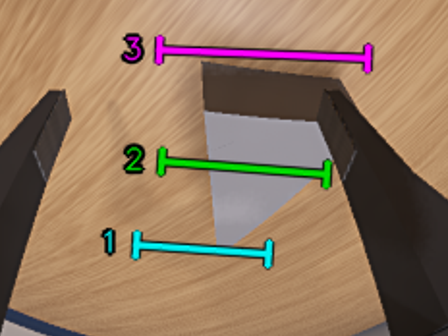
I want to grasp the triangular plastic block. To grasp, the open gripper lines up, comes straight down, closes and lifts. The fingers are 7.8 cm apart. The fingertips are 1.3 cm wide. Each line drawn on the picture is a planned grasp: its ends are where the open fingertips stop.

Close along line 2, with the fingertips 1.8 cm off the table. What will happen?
It's held firmly, and lifts cleanly.
